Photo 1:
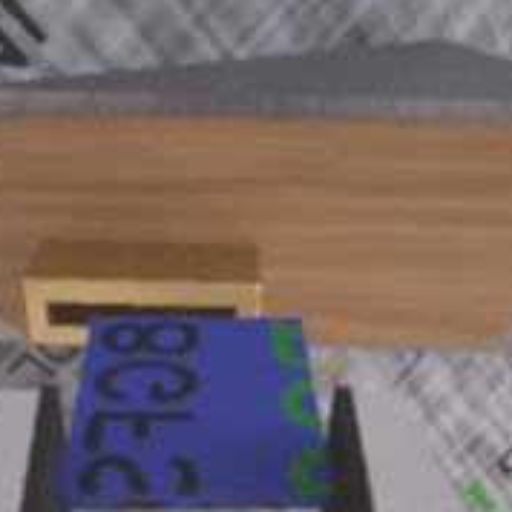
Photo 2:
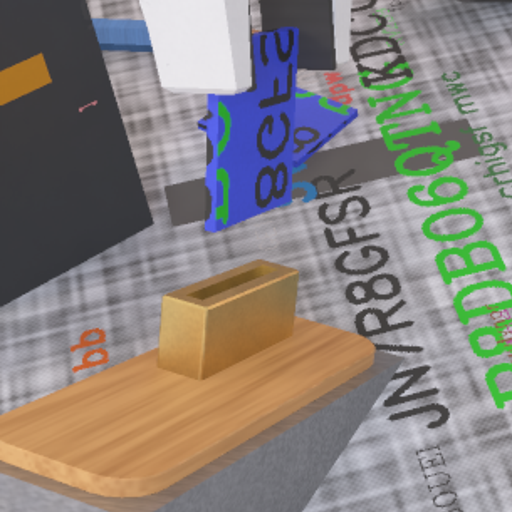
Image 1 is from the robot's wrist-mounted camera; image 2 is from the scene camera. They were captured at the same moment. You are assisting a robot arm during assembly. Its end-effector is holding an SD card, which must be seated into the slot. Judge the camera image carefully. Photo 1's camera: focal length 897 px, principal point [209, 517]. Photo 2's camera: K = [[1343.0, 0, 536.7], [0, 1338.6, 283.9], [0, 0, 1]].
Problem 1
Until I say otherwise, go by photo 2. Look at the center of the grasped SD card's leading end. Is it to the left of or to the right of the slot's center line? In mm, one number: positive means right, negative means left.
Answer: 1.7

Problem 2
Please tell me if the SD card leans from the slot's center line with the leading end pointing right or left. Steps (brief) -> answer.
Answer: Leading end at [249, 215]
30 mm back along its center line: [255, 46]
If it were straight, that would be at [265, 46]
The difference has a component of 10.2 px left
At about 6.07 px/mm, that's 10.2 / 6.07 = 1.7 mm
Its back end leans asin(1.7 / 30) = 3° that way, so its leading end points right
Final answer: Right

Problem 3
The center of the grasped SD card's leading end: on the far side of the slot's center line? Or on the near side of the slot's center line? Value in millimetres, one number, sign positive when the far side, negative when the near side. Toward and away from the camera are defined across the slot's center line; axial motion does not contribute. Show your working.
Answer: Photo 2: leading end at [249, 215], slot at [234, 281]
Photo 1: leading end at [196, 325], slot at [141, 316]
Let g be the gap along the axis, d the offset away from photo 2's camera, and s the offset to the right in photo 2
s ≈ 1.7 mm
In photo 2 it looks 11.8 mm out along the axis: 0.95 g + 0.32 d = 11.8
In photo 1 it looks 6.4 mm across the axis (right is positive): -0.7 d - 0.71 s = 6.4
Solving: g = 16.1 mm, d = -10.9 mm
Final answer: -10.9

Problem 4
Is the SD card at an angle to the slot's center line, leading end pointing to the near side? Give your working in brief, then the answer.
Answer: If it were straight, the SD card would be seen about 74° from end-on
It's seen about 73° from end-on
Its back end leans 74 - 73 = 1° to the near side, so its leading end points to the far side
Final answer: No
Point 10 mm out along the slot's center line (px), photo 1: [133, 352]
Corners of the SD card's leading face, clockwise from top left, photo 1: [91, 316], [301, 317], [300, 333], [92, 332]
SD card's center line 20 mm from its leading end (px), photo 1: [196, 424]
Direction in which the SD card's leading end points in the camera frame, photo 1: [-0.01, -0.65, 0.76]
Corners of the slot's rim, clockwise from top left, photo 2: [185, 295], [263, 264], [279, 269], [202, 300]
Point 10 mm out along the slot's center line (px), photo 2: [238, 230]
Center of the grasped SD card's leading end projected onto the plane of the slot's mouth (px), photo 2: [241, 301]
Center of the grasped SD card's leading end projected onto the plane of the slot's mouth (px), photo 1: [202, 268]
